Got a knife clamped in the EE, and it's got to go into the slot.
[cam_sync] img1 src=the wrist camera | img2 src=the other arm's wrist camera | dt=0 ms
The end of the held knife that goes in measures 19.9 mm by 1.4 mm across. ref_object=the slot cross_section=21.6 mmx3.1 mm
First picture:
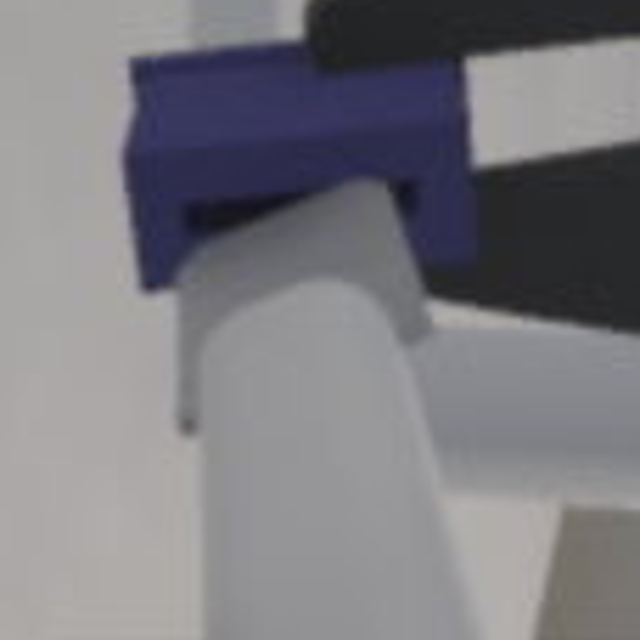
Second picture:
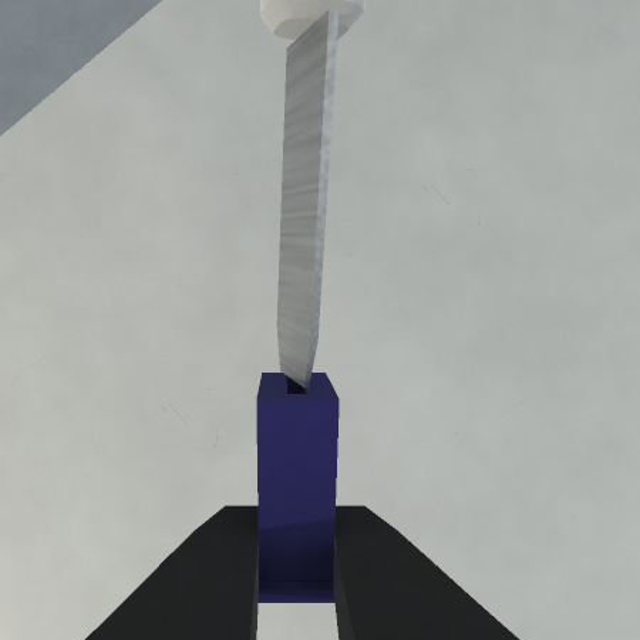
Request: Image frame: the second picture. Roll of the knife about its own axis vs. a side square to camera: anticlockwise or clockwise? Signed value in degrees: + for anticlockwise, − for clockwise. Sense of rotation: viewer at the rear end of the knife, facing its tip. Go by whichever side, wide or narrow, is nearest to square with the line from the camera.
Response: 18
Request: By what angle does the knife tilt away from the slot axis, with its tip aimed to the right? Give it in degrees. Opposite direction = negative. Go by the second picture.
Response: -2
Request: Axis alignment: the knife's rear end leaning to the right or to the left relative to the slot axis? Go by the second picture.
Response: right
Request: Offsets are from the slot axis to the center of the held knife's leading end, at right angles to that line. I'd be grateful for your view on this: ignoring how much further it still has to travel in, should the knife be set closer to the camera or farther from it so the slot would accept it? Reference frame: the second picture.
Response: closer
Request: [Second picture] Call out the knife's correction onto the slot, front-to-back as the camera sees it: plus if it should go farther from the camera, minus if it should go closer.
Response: -1.8 mm
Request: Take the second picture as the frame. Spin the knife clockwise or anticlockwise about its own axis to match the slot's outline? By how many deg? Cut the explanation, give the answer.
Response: clockwise, 16°
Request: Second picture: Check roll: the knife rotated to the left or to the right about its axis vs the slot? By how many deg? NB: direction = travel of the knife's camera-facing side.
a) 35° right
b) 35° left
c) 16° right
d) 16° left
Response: c
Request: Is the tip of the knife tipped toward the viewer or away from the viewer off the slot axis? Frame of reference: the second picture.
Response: away
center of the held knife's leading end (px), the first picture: [280, 216]
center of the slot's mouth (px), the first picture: [300, 208]
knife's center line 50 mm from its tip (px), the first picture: [305, 374]
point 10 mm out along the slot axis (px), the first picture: [299, 239]
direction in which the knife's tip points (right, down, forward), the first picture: [-0.05, -0.42, 0.90]
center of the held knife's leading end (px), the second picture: [293, 378]
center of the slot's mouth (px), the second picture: [295, 384]
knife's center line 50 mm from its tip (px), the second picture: [310, 39]
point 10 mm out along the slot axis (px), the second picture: [296, 325]
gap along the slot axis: 0.7 mm
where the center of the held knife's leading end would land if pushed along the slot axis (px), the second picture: [293, 382]
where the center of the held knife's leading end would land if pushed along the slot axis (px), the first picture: [281, 214]
